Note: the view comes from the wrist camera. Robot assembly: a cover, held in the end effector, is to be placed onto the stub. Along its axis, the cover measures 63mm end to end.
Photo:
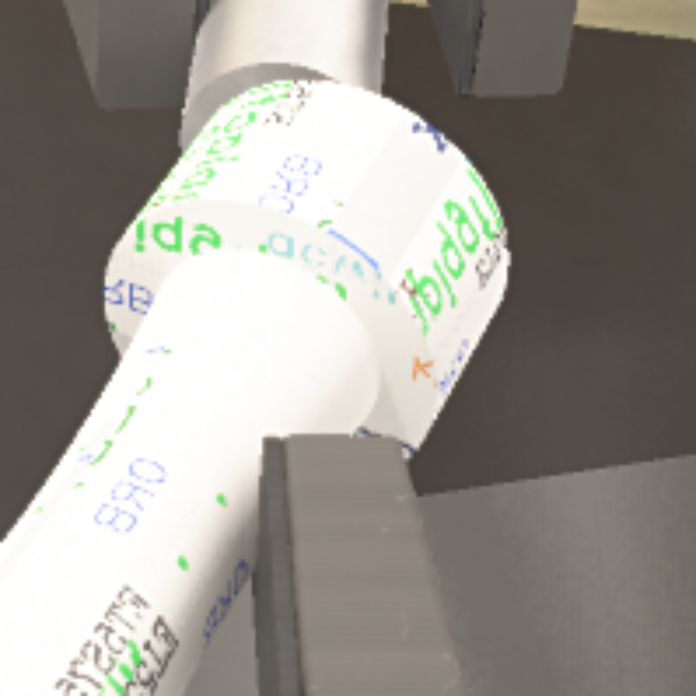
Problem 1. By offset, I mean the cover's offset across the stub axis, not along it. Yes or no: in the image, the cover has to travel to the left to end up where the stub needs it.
Yes
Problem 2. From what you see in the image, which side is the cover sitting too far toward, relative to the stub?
The right
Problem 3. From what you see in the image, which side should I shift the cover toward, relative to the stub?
The left
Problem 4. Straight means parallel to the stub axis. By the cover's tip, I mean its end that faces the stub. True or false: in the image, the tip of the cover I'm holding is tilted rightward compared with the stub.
True
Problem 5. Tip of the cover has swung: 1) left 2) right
2
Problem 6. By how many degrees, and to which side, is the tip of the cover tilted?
19° to the right
